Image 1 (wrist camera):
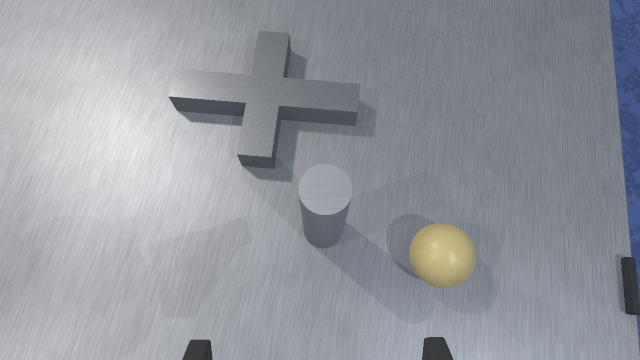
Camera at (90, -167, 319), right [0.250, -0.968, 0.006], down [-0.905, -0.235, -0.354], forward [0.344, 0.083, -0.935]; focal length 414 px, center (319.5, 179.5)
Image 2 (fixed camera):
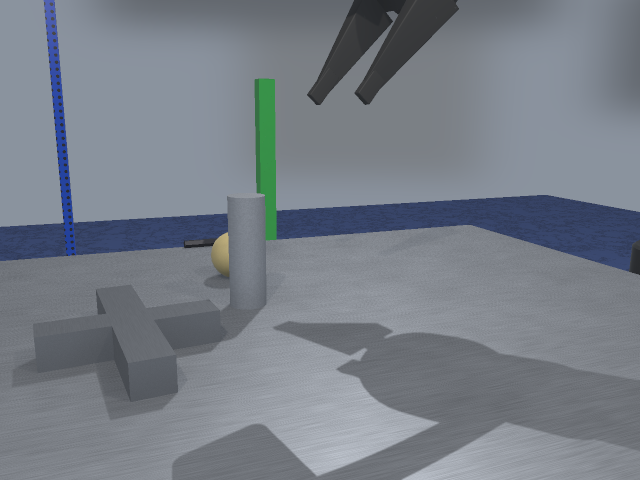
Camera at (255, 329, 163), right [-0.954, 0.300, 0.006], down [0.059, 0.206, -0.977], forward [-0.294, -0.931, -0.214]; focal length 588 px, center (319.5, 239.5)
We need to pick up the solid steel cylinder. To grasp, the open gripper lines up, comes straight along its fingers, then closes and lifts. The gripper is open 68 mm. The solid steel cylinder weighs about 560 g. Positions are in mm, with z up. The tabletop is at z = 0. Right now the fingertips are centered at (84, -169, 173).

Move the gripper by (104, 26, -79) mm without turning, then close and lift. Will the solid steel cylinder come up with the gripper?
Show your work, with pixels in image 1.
Open fingertips: (262, 154) and (376, 153)
Their height above the table: 94 mm
Way in: clear.
The fingers overlap it by 5 mm from their tips.
They meet a corner or a slope.
That's too steep for friction to hold.
Answer: No.
